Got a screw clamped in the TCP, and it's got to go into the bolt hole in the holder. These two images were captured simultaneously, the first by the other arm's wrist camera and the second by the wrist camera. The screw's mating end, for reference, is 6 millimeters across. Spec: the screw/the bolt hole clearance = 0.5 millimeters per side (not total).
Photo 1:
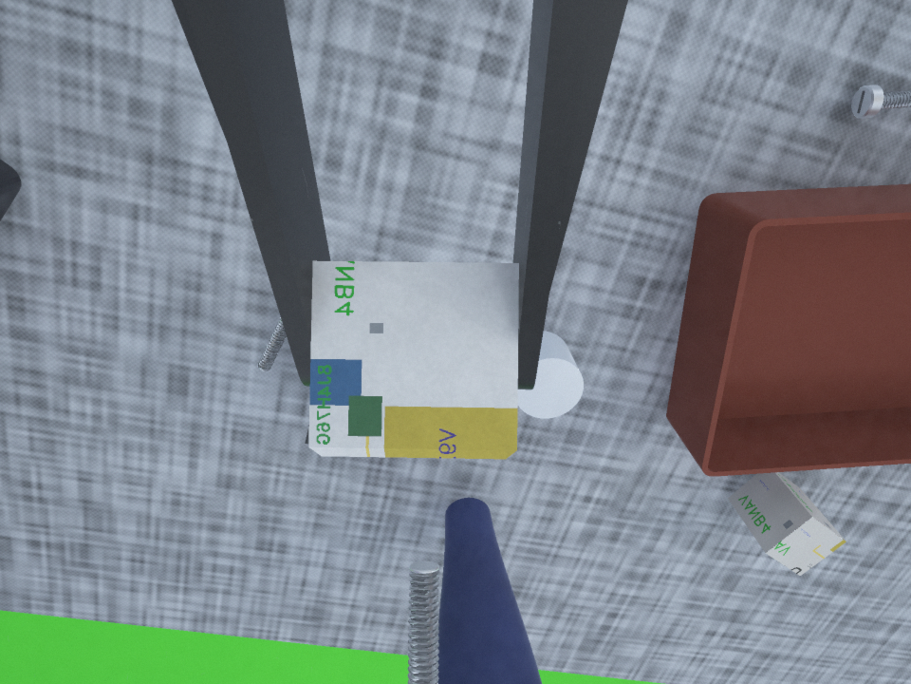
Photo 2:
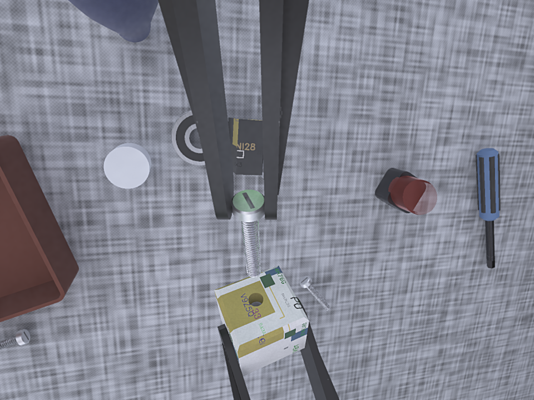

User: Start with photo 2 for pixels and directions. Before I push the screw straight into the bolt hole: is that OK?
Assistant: Yes. It's lined up and straight, so slide it straight in.
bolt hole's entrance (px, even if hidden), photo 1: (426, 444)
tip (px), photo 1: (424, 565)
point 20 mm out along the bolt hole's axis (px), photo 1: (424, 548)
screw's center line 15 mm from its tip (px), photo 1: (423, 645)
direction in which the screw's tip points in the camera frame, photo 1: [0.01, -1.00, 0.04]
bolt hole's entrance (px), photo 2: (255, 299)
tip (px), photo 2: (253, 271)
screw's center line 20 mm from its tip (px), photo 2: (251, 242)
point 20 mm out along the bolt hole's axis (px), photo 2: (254, 275)
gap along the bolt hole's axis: 23 mm
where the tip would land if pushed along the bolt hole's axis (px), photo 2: (255, 299)
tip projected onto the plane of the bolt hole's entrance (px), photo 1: (426, 444)

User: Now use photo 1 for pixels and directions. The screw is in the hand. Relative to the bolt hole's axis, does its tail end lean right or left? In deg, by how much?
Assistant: 0 degrees

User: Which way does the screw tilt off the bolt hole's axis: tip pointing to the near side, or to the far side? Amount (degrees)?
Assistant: 0 degrees

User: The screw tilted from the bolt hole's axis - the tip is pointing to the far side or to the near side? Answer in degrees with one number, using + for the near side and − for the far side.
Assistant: 0
